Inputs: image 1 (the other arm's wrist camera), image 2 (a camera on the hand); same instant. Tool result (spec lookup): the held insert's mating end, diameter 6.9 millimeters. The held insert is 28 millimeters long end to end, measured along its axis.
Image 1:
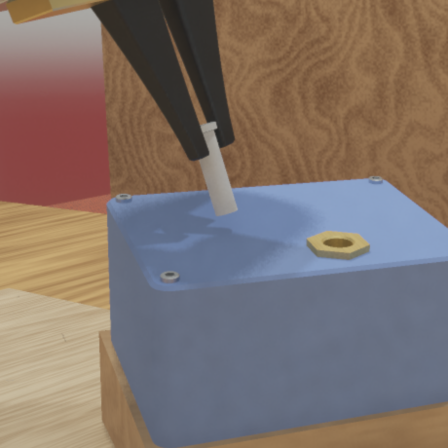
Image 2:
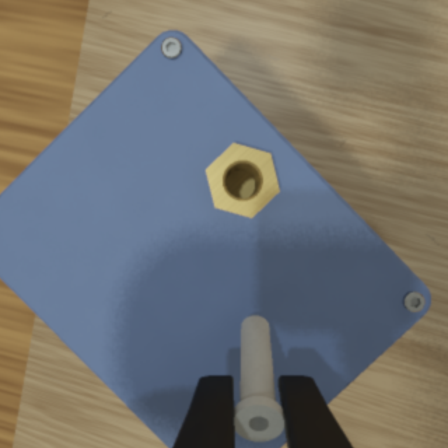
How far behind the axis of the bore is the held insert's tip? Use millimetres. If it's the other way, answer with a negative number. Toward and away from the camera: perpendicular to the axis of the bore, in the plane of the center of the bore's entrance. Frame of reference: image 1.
13
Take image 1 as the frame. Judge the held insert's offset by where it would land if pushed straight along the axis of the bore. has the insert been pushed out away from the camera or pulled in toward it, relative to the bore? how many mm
pushed out away from the camera, 13 mm
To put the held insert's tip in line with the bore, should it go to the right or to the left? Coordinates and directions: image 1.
right
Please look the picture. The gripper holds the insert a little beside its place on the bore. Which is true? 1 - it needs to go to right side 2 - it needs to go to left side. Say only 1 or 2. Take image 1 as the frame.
1
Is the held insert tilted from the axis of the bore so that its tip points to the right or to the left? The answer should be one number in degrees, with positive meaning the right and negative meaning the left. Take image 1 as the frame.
18
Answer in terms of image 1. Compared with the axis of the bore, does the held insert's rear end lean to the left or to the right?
left
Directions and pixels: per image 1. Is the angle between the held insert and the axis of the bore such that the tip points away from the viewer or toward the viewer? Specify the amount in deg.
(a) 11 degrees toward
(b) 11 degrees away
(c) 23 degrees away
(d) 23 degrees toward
a
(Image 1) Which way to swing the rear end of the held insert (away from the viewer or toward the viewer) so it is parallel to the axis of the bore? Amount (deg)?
11 degrees toward
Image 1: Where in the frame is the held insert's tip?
(226, 212)
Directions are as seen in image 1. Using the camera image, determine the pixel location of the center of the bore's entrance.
(338, 241)
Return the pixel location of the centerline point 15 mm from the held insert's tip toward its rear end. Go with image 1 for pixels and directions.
(212, 166)
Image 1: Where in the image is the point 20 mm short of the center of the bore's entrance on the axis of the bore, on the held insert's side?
(341, 178)
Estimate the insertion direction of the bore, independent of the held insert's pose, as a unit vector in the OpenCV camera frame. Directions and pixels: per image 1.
[-0.07, 0.94, 0.33]
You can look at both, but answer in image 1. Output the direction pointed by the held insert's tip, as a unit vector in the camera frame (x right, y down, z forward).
[0.25, 0.95, 0.18]
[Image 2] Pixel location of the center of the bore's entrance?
(242, 180)
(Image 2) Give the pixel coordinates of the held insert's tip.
(255, 327)
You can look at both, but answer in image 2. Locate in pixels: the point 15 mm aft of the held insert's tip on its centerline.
(256, 371)
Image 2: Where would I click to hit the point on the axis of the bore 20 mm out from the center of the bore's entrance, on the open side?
(246, 174)
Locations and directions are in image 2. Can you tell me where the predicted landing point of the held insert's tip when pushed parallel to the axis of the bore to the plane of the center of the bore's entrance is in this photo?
(254, 322)
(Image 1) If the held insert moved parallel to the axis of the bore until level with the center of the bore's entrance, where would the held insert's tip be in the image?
(226, 223)
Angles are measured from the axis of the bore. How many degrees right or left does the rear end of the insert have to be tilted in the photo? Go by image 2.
2° right.
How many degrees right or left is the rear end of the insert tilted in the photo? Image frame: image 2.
2° left.
